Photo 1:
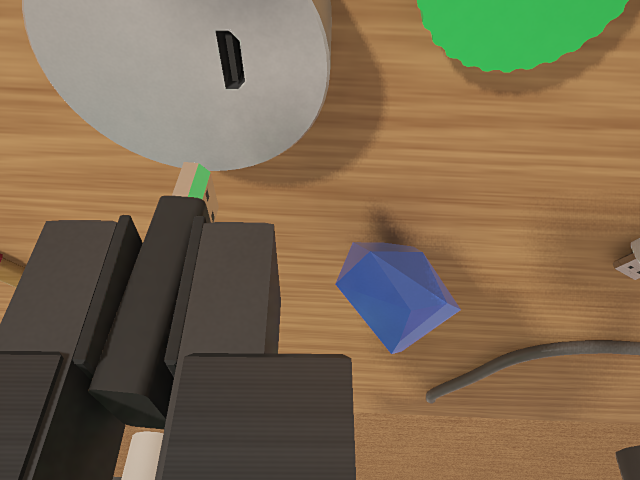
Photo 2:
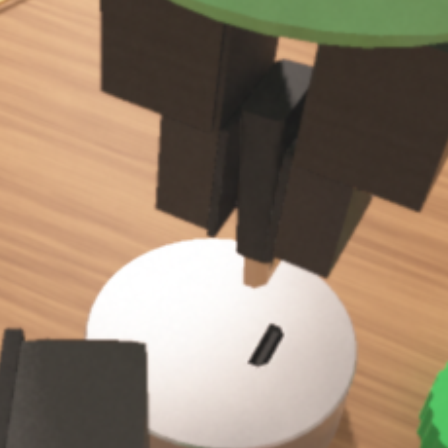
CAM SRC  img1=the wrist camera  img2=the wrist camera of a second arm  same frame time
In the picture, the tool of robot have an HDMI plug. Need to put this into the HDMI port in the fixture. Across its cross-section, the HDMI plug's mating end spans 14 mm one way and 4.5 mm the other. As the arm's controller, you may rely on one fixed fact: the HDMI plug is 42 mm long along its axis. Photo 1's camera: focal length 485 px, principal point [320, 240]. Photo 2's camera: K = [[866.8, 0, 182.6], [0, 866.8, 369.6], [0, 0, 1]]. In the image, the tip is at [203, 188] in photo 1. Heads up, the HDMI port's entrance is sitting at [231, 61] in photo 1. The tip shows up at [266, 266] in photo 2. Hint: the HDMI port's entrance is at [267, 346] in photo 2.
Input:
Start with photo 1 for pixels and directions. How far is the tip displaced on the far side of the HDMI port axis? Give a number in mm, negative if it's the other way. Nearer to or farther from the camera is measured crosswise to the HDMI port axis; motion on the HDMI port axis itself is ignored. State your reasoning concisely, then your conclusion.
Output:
Photo 1: tip at [203, 188], HDMI port at [231, 61]
Photo 2: tip at [266, 266], HDMI port at [267, 346]
Let g be the gap along the axis, d the offset away from photo 1's camera, and s the offset to the right in photo 1
s ≈ 0.5 mm
In photo 1 it looks 23.6 mm out along the axis: 0.57 g + 0.82 d = 23.6
In photo 2 it looks 15.9 mm out along the axis: 0.64 g - 0.64 d - 0.44 s = 15.9
Solving: g = 31.8 mm, d = 6.6 mm
Answer: 6.6
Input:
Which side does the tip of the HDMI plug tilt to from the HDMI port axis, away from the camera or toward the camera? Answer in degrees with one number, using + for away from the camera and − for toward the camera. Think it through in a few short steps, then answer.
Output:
Tip at [203, 188]
30 mm back along its center line: [158, 333]
If it were straight, that would be at [168, 332]
The difference has a component of 2.5 px away from the camera
At about 2.74 px/mm, that's 2.5 / 2.74 = 0.9 mm
Its tail end leans asin(0.9 / 30) = 2° that way, so its tip points toward the camera
Answer: -2
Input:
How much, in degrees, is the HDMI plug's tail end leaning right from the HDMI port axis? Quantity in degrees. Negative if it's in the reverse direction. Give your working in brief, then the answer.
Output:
Tip at [203, 188]
30 mm back along its center line: [158, 333]
If it were straight, that would be at [168, 332]
The difference has a component of 9.8 px left
At about 6.76 px/mm, that's 9.8 / 6.76 = 1.4 mm
Its tail end leans asin(1.4 / 30) = 3° that way, so its tip points right
Answer: -3
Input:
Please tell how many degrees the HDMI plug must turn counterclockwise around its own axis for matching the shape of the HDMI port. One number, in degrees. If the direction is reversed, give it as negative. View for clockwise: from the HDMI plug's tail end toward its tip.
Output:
1
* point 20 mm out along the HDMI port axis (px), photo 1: [216, 121]
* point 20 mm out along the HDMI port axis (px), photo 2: [278, 289]
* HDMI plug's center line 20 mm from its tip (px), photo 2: [272, 190]
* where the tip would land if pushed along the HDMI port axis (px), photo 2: [250, 361]
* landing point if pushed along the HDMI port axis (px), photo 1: [228, 85]
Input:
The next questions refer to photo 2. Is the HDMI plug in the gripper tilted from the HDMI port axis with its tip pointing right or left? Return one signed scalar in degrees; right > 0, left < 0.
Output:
3
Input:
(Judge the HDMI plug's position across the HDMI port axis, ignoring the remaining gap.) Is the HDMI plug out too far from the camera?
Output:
No
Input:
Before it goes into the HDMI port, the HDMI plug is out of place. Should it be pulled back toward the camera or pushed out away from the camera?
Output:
Pushed out
